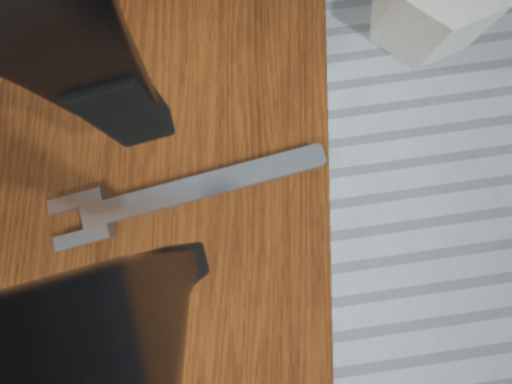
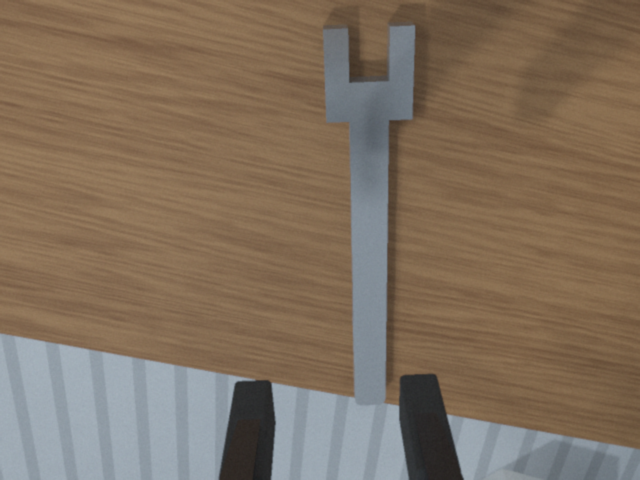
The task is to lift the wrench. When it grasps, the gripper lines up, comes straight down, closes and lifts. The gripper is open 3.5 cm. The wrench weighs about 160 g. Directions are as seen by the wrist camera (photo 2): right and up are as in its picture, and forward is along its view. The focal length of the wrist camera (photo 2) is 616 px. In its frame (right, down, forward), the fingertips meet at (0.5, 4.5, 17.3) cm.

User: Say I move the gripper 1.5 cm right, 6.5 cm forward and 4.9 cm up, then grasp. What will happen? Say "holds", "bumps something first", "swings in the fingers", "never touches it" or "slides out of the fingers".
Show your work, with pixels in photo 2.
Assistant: Open fingertips: (325, 231) and (416, 228)
Their height above the table: 0.5 cm
Way in: clear.
The fingers overlap it by 0.3 cm from their tips.
Width at the pads: 1.3 cm
Once gripped, the pads press on it head-on.
Weight: about 160 g
Center of mass: (368, 224), 0.2 cm horizontally from the middle of where it's gripped
The pads can hold that.
Answer: holds

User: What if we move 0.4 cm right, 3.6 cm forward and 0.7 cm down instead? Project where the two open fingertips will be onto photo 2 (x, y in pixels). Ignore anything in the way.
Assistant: (293, 395) and (396, 391)

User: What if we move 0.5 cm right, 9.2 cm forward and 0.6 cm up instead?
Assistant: (300, 332) and (382, 329)
